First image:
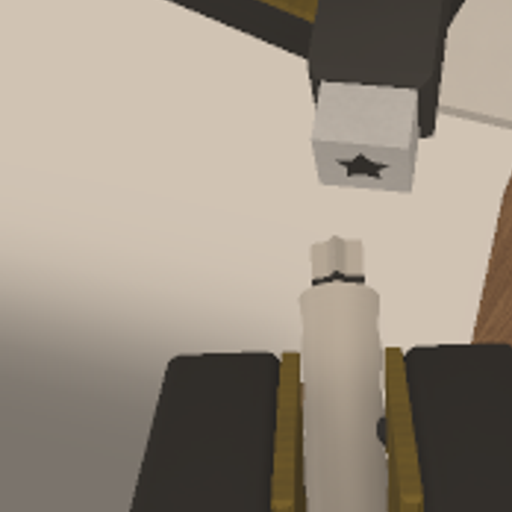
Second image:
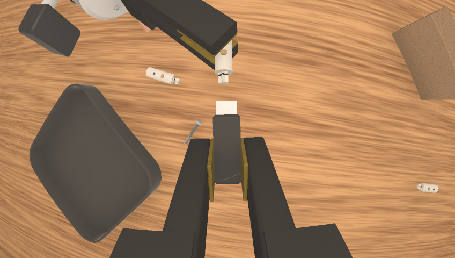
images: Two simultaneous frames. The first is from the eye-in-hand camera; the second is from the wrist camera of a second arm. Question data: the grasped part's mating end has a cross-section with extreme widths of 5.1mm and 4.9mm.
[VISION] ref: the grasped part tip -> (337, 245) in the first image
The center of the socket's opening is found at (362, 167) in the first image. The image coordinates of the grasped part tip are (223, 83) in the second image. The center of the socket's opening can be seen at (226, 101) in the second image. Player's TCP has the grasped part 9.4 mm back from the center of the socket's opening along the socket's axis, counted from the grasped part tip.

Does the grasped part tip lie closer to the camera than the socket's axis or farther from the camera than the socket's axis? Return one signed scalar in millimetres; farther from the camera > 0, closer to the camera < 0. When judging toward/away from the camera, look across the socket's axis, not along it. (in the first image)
-0.8
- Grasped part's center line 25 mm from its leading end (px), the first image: (346, 492)
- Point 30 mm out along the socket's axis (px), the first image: (319, 449)
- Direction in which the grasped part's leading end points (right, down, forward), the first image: [-0.04, -0.94, 0.34]
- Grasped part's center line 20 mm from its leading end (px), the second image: (223, 48)
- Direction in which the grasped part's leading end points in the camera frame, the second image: [0.02, 0.99, -0.17]
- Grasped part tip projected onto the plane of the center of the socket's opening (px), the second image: (224, 101)
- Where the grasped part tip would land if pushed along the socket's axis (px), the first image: (350, 161)
